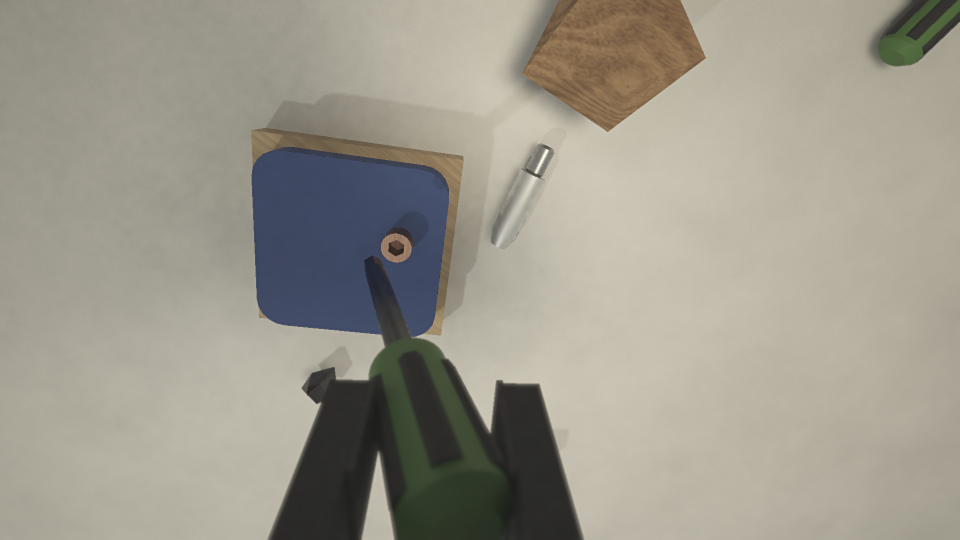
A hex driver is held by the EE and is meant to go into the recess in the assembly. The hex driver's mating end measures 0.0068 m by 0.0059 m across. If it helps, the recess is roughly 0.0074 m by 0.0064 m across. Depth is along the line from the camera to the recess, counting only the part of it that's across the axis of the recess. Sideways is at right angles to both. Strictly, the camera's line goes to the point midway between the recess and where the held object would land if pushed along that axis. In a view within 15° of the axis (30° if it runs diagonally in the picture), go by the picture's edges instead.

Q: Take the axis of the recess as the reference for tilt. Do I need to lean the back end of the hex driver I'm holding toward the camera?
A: No.

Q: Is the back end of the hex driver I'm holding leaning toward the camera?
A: Yes.

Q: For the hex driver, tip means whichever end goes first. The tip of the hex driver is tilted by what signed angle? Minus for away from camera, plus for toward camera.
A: -9°

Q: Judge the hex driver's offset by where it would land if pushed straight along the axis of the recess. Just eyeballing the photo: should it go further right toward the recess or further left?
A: It should go further right.

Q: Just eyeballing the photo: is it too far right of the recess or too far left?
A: It's too far left.

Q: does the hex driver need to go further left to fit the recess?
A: no

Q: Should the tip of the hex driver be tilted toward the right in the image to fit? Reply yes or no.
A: yes

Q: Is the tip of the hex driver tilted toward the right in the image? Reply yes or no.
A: no
